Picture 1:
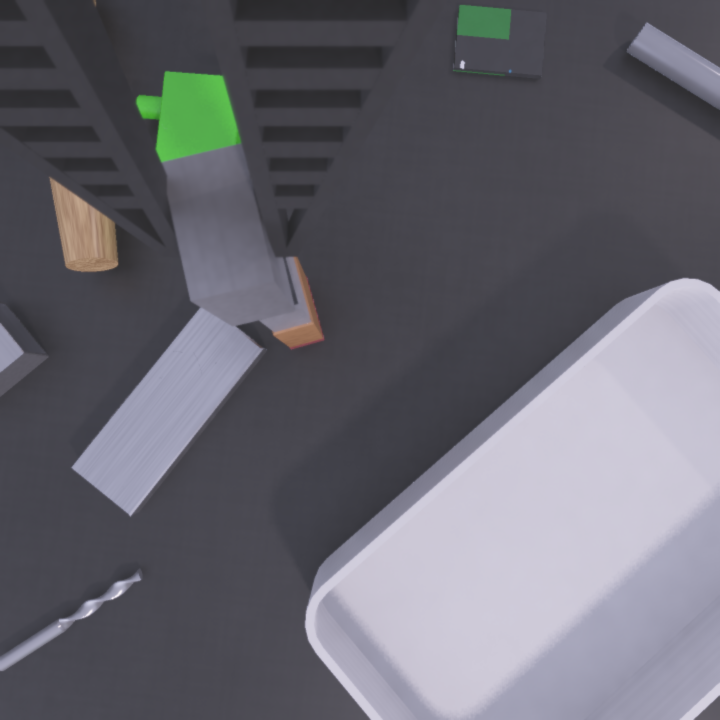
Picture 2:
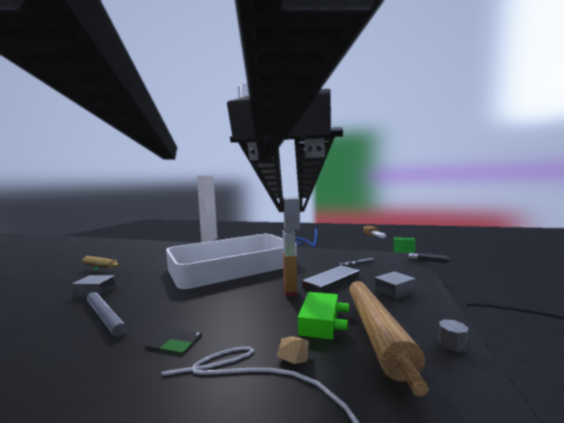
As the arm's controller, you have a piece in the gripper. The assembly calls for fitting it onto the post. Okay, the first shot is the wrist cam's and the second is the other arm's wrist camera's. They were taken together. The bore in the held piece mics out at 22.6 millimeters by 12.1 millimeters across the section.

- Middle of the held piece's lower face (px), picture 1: x=252, y=266
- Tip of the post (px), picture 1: x=269, y=271
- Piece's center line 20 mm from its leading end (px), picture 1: x=230, y=239
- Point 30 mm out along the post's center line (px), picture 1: x=241, y=233
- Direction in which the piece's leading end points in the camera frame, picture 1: [0.00, 0.08, 1.00]
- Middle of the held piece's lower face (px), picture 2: x=291, y=227
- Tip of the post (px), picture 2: x=288, y=231
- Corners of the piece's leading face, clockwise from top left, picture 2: x=283, y=225, x=297, y=225, x=300, y=229, x=285, y=230
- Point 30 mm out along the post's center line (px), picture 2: x=288, y=202
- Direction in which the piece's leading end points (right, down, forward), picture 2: [0.03, 0.99, 0.13]
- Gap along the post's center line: 4.4 mm
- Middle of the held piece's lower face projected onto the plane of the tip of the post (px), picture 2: x=291, y=231
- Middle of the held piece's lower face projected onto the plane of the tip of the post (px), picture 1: x=255, y=270
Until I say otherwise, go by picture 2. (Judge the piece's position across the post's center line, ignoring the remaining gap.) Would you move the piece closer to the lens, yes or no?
No
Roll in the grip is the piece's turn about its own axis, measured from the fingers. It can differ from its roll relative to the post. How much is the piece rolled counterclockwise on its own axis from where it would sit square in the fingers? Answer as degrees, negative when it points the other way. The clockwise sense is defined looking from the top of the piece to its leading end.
14
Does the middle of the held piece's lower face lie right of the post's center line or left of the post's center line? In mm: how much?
Right, 3.1 mm
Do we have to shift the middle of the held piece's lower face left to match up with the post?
Yes
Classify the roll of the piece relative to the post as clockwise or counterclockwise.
Clockwise
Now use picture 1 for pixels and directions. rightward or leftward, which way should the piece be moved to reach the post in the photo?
rightward
